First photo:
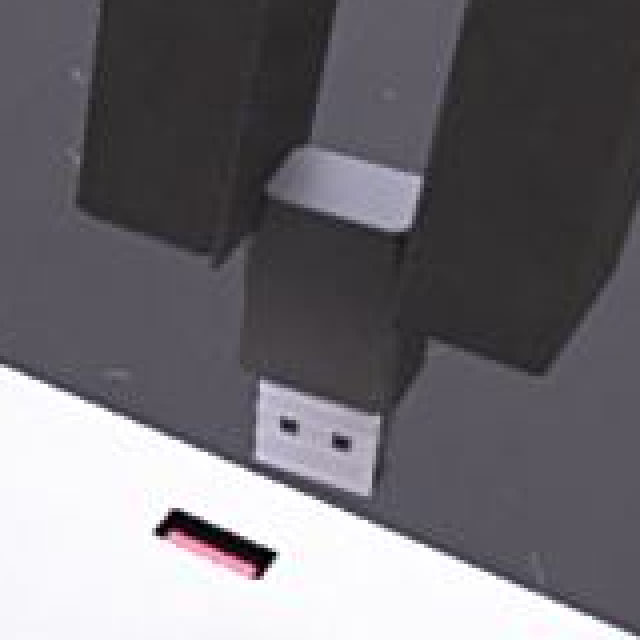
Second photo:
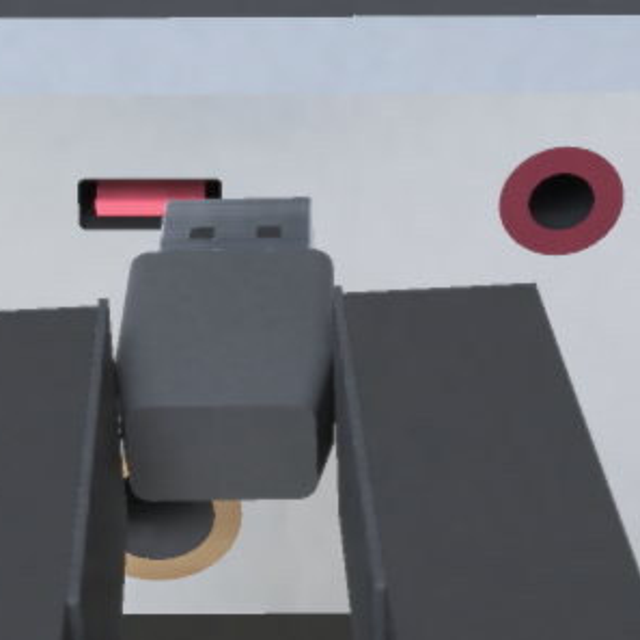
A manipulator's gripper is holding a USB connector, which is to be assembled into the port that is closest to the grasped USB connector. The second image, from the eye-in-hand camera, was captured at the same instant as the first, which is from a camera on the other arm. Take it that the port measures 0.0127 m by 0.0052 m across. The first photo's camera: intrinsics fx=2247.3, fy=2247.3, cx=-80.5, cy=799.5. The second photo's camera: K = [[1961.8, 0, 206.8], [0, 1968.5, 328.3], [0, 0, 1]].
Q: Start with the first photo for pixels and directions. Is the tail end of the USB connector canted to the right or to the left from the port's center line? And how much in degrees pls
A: Left, 3 degrees

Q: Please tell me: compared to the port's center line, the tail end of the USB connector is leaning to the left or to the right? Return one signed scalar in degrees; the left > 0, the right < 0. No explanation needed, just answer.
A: 3

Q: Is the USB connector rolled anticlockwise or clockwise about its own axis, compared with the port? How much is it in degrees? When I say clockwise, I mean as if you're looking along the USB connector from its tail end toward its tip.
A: Anticlockwise, 3 degrees

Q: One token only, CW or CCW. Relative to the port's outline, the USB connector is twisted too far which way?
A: CCW

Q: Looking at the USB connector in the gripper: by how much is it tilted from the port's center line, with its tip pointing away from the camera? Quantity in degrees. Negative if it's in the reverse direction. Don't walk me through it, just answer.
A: -1

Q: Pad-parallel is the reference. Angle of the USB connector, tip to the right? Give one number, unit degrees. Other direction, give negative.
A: 4
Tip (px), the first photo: (320, 465)
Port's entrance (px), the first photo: (215, 543)
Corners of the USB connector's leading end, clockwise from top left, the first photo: (272, 432), (387, 470), (368, 499), (253, 460)
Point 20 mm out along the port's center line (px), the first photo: (236, 392)
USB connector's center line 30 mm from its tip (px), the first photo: (348, 204)
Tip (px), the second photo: (239, 220)
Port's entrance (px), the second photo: (150, 204)
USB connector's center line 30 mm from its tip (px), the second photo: (222, 439)
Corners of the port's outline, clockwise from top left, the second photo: (76, 178), (222, 177), (222, 229), (79, 230)
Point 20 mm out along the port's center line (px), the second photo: (145, 329)
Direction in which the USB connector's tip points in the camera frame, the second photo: [0.05, -0.55, 0.83]
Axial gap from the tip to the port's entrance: 10.9 mm
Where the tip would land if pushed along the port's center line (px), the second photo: (237, 157)
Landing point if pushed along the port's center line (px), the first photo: (305, 545)

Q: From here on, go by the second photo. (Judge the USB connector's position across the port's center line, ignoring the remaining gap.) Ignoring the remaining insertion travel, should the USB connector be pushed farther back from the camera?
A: Yes.
